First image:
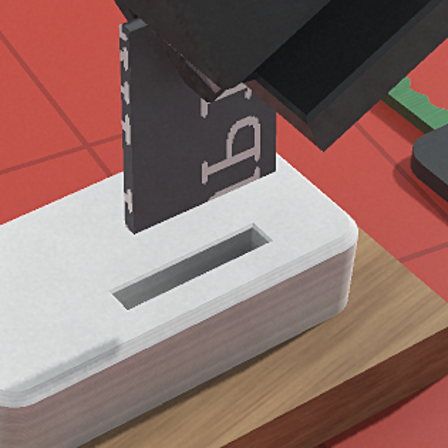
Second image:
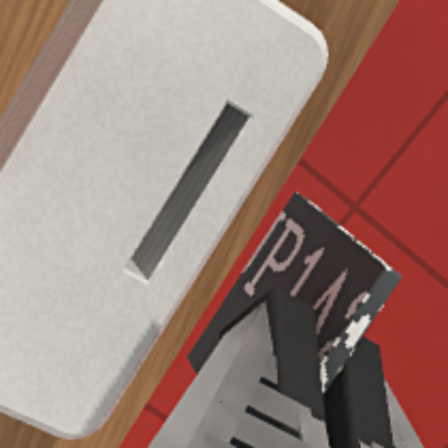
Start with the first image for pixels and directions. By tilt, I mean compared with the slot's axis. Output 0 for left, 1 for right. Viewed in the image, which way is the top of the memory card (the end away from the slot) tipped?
0

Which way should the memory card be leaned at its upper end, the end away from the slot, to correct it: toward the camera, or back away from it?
Toward the camera

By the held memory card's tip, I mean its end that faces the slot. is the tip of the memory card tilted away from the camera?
no

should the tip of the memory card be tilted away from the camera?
yes

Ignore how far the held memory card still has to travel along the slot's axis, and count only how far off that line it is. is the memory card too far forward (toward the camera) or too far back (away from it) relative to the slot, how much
too far forward, 6 mm

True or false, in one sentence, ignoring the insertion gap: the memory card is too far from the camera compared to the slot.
False, it is not too far from the camera.
